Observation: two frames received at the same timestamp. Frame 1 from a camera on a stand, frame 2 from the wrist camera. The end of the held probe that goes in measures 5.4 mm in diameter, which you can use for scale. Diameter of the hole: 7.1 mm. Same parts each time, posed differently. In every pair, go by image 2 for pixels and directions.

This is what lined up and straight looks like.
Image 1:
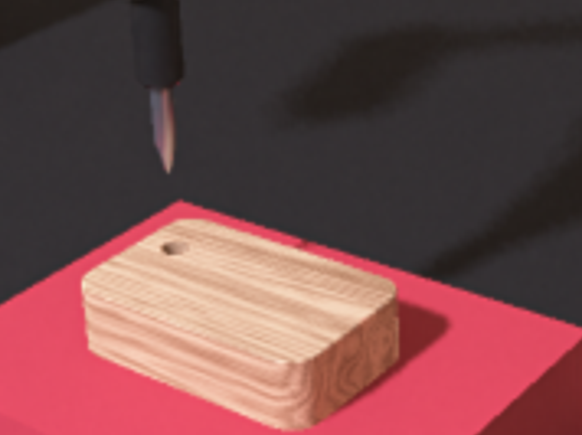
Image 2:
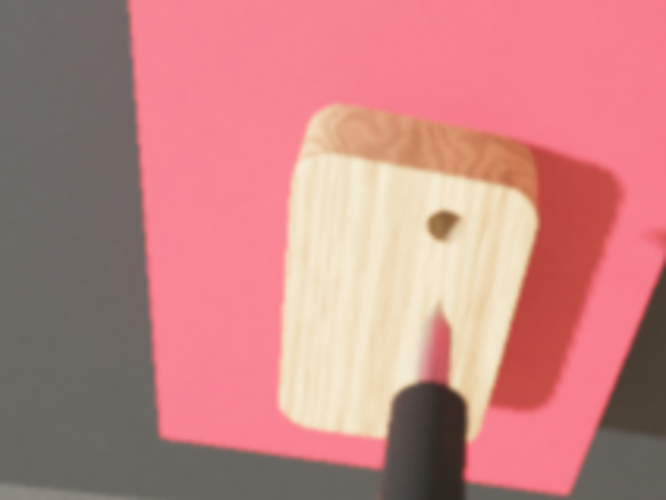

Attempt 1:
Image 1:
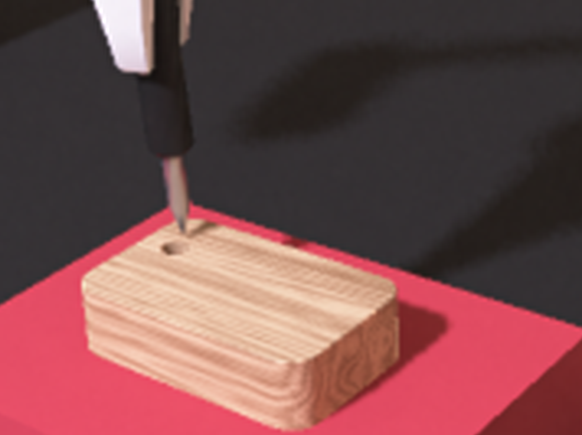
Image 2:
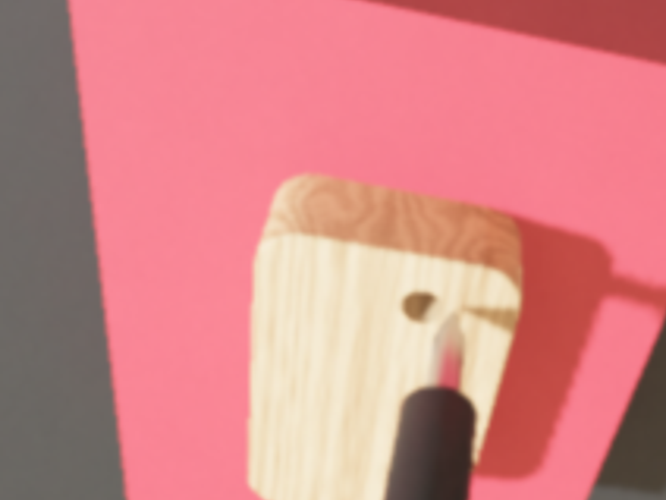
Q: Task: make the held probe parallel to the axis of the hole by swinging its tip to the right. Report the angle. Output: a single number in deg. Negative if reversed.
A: -2.7
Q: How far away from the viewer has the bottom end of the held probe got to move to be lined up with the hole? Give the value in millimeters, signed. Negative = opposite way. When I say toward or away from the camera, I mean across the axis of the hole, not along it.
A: +1
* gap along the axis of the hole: 1 mm

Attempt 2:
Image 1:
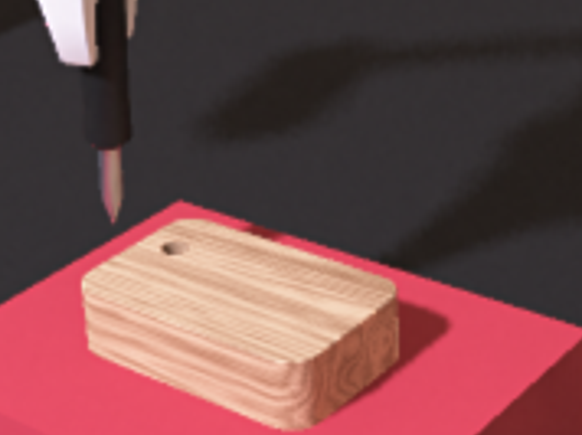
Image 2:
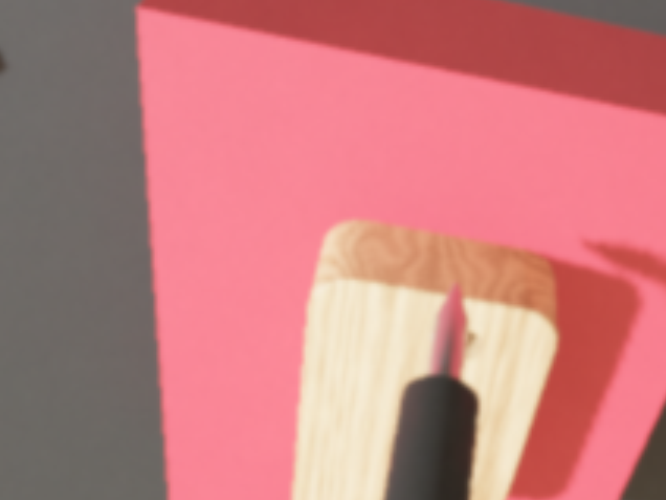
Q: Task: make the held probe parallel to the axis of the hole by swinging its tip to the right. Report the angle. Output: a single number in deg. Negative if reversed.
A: -2.7
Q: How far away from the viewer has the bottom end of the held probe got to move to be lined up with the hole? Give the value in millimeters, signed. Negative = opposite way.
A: +16
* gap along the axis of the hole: 4 mm

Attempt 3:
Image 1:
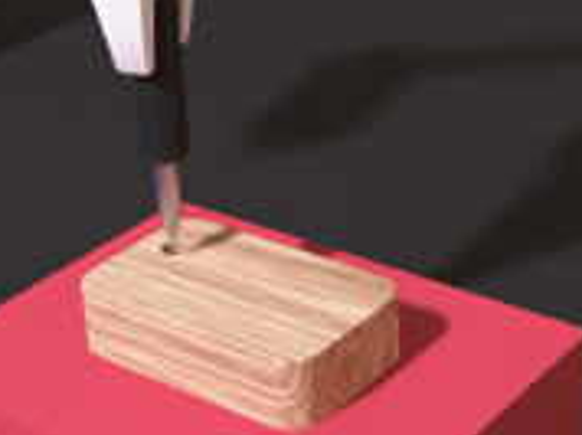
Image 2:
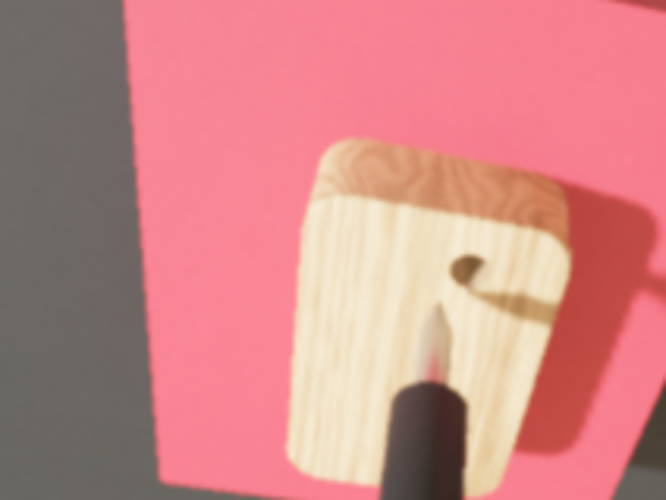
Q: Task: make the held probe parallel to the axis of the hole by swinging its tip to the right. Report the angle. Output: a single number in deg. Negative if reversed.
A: 0.0
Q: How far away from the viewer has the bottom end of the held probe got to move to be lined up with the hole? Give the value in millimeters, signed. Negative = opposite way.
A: -3
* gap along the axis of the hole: 4 mm
